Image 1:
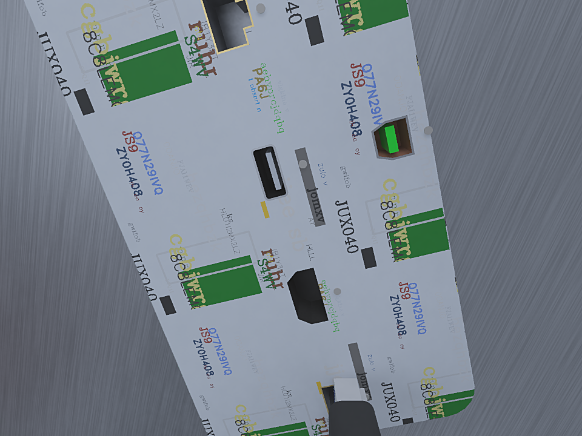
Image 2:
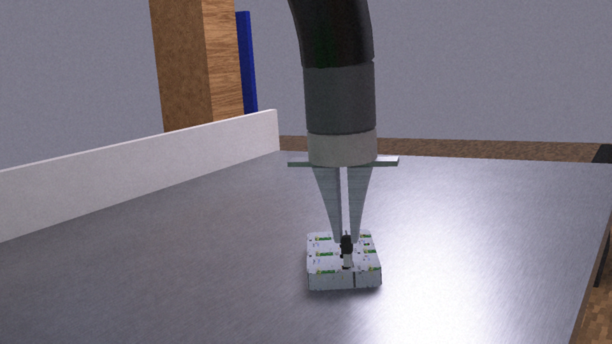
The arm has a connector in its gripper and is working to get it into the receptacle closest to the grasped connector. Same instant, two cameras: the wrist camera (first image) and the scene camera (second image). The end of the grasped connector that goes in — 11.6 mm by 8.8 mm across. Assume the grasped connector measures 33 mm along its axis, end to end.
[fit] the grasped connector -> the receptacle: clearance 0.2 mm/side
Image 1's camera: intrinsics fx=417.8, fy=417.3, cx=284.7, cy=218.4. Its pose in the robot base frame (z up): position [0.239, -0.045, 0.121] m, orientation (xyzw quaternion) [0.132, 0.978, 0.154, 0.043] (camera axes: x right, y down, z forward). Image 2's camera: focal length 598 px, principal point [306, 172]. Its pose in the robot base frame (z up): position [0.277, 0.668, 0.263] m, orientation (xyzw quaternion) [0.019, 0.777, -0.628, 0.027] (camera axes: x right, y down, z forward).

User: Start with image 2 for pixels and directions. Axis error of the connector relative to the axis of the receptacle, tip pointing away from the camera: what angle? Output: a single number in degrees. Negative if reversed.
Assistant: -7

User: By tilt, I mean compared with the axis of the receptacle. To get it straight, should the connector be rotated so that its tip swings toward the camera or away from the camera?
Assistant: Away from the camera

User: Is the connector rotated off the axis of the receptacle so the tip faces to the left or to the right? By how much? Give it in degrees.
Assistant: left, 2°

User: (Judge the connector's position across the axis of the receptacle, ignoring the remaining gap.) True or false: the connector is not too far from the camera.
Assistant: False

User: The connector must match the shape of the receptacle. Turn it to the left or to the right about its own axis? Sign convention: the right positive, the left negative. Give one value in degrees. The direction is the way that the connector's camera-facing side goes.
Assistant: +13
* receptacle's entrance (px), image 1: [337, 401]
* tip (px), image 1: [345, 395]
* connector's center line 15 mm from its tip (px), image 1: [351, 430]
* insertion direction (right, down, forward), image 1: [0.04, -0.31, 0.95]
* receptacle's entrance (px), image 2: [345, 267]
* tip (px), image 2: [347, 265]
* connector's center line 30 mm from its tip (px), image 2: [346, 239]
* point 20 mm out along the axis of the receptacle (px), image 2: [344, 250]
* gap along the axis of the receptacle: 0.9 mm
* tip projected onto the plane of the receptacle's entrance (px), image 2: [347, 266]
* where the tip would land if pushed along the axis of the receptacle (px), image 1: [344, 393]

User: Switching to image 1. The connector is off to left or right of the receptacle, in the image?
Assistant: Right

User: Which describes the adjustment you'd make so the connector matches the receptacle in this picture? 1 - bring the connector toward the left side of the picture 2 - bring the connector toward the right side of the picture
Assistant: 1
